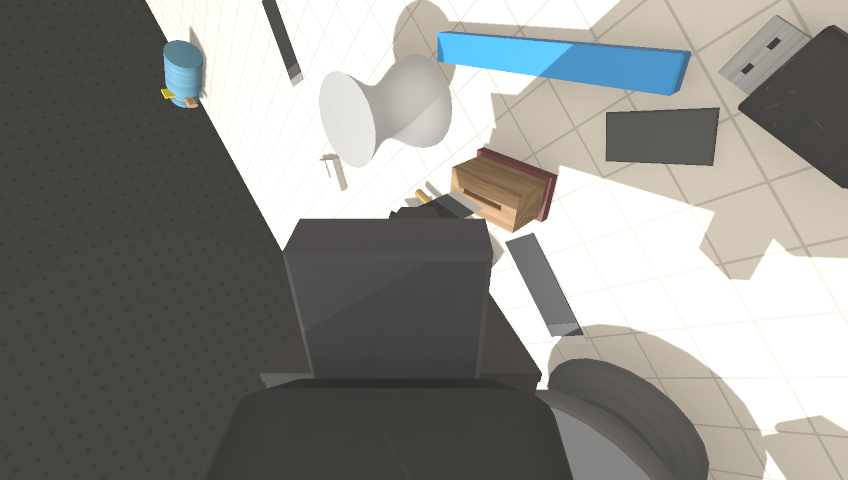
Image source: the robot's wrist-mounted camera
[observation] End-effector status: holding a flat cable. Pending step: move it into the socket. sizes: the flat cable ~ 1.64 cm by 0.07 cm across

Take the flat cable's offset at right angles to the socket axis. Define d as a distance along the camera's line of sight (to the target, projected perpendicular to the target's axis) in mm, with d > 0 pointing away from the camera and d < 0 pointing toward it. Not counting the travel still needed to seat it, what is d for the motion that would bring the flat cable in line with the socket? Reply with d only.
-2.3

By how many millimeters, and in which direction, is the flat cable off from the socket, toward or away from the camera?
2.3 mm away from the camera

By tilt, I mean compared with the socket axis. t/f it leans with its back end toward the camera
false

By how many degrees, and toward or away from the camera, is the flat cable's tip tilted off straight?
14 degrees, toward the camera.

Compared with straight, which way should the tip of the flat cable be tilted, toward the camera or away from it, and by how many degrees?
Away from the camera, 14°

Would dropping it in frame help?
Yes

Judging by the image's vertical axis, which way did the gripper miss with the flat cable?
Up

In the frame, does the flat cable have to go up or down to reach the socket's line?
It has to go down in the frame.
